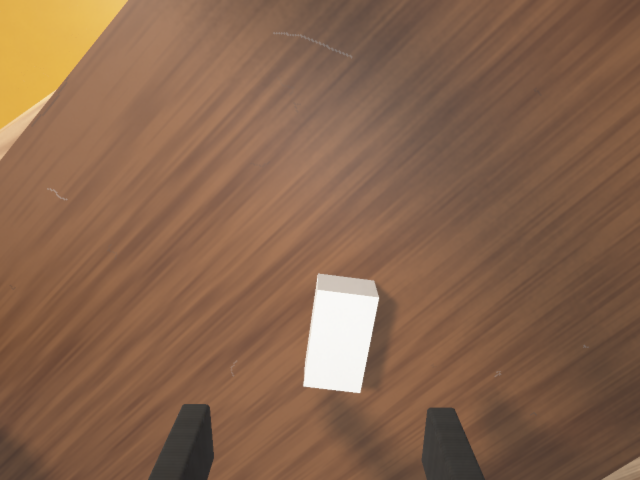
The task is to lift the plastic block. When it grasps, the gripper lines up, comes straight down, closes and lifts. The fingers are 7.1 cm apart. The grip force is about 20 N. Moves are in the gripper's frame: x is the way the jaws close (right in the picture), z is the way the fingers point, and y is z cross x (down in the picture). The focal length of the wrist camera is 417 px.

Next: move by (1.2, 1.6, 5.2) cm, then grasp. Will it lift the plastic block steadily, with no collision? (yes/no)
no

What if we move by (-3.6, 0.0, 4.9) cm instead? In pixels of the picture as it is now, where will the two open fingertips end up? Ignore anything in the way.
(159, 349) and (317, 351)

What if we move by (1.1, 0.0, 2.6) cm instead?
(256, 383) and (436, 385)

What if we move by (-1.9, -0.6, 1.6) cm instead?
(169, 385) and (362, 388)
